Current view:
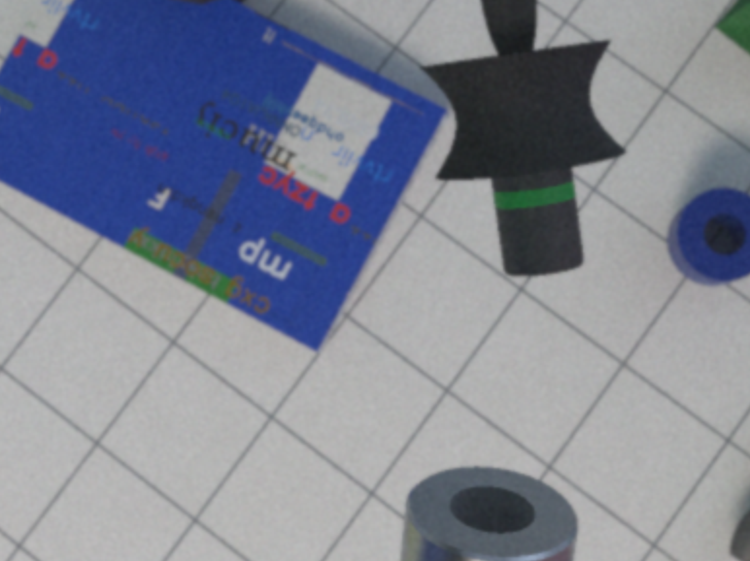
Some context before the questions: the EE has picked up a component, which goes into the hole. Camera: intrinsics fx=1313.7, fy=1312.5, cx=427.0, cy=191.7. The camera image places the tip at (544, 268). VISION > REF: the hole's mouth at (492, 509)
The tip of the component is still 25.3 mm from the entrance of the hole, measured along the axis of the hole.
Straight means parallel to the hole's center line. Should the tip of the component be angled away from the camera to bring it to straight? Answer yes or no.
yes
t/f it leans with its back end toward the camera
false
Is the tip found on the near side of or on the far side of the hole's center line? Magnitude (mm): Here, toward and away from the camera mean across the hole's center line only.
far side, 2.8 mm
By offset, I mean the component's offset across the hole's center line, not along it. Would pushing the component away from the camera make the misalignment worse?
Yes
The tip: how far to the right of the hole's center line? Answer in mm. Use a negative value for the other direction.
2.1
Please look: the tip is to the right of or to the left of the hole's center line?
right
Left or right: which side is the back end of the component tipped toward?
Left
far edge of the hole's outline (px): (495, 486)
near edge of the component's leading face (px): (541, 276)
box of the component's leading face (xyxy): [504, 259, 584, 277]
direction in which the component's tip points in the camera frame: [0.14, 0.98, 0.11]
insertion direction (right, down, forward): [-0.09, 0.95, 0.31]
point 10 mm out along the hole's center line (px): (503, 420)
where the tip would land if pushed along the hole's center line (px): (514, 497)
